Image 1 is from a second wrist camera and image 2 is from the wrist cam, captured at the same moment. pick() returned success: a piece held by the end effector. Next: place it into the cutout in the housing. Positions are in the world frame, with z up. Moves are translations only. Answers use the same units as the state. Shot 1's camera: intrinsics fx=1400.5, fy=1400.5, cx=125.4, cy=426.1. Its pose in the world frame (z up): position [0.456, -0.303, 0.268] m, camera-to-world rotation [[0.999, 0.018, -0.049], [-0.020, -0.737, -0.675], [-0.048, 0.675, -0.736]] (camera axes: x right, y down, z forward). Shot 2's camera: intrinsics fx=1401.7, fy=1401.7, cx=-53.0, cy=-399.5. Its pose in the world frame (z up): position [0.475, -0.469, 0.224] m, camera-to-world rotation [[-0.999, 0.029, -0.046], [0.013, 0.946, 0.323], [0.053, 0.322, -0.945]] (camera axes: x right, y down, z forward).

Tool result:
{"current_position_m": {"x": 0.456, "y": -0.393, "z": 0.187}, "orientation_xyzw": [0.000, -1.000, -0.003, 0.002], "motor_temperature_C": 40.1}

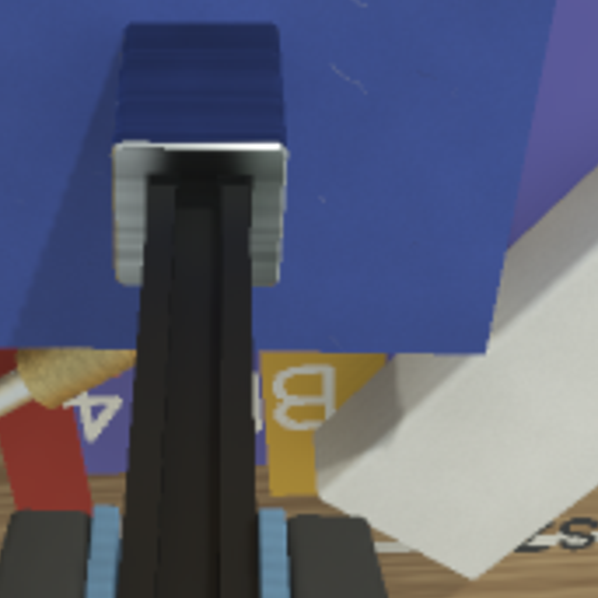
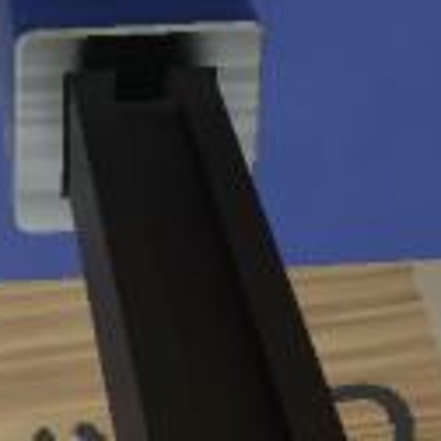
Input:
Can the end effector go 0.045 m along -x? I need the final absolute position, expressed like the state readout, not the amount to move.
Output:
{"x": 0.411, "y": -0.393, "z": 0.187}
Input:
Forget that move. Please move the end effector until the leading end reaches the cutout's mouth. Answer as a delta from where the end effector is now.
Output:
{"x": 0.000, "y": 0.000, "z": 0.000}
